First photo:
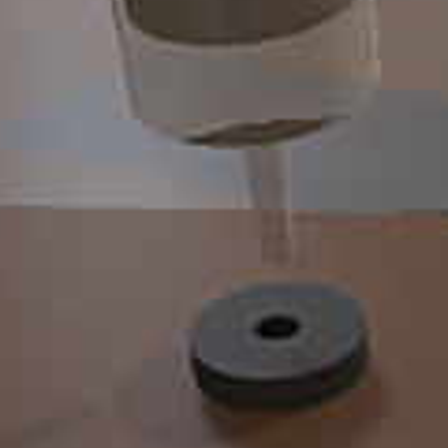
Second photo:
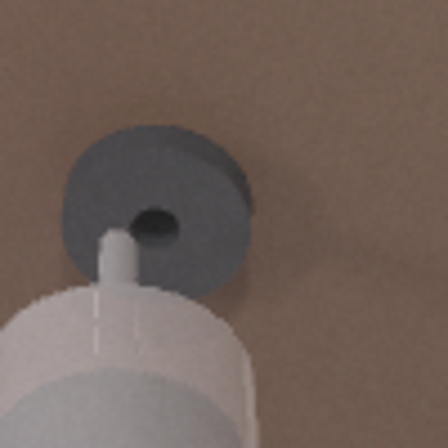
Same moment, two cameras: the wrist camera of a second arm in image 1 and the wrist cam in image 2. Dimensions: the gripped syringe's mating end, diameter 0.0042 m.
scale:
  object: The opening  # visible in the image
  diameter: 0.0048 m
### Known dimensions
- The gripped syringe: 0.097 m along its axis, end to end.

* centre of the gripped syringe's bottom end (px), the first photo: (279, 254)
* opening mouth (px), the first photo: (277, 327)
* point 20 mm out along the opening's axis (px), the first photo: (258, 151)
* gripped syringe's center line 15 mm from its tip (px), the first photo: (261, 127)
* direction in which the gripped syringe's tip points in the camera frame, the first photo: [0.08, 0.80, 0.59]
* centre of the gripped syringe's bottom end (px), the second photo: (118, 243)
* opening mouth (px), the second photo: (155, 229)
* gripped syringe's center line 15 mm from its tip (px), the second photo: (116, 351)
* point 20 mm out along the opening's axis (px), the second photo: (141, 357)
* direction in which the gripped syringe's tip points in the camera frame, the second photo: [0.00, -0.64, 0.76]
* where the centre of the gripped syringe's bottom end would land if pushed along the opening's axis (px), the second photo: (123, 205)
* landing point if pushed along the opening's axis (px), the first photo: (284, 307)

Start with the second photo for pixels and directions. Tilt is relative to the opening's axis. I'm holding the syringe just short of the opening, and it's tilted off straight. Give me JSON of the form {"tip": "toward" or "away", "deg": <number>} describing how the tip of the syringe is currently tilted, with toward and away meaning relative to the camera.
{"tip": "toward", "deg": 4}

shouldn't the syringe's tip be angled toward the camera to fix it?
no

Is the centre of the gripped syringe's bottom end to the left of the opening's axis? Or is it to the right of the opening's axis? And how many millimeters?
3 mm left

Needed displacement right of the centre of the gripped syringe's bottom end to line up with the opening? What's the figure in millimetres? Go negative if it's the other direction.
3

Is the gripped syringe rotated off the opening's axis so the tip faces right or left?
left

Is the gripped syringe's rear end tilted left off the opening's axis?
no

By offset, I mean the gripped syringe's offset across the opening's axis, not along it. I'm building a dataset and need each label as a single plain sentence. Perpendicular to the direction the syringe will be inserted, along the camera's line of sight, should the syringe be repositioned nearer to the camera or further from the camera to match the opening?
It should be repositioned further from the camera.

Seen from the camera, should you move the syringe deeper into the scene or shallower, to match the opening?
Deeper
